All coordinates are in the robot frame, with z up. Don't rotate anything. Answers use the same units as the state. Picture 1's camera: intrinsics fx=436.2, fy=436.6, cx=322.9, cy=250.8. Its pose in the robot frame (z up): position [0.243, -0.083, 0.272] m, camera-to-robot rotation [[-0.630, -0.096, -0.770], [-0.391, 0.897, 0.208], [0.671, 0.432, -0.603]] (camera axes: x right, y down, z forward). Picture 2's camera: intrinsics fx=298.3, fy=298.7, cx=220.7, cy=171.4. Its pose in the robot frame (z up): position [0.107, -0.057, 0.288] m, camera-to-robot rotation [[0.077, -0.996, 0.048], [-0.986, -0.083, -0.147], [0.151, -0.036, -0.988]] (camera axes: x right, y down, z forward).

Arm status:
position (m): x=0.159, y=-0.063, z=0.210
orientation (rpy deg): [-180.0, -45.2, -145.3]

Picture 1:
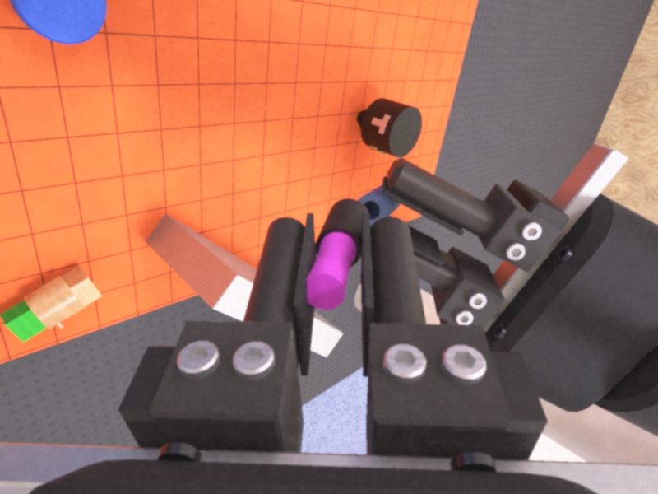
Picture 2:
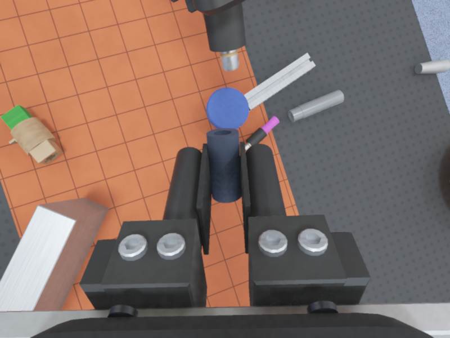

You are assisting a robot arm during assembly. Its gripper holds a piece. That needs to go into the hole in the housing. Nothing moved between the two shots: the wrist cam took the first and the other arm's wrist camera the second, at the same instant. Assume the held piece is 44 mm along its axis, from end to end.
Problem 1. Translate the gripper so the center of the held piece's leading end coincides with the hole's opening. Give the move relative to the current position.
x=-0.019, y=0.000, z=-0.007
